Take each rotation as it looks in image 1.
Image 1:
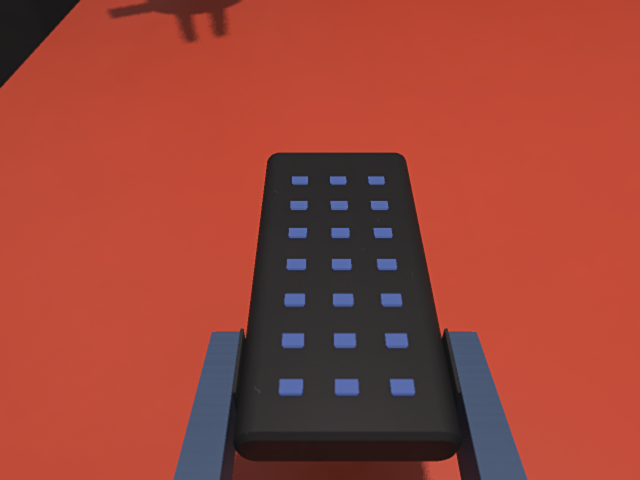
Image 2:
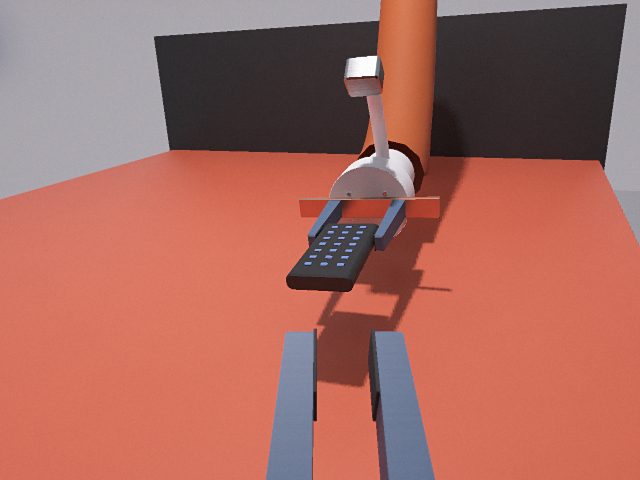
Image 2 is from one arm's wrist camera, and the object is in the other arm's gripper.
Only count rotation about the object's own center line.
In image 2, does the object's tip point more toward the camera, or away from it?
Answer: toward
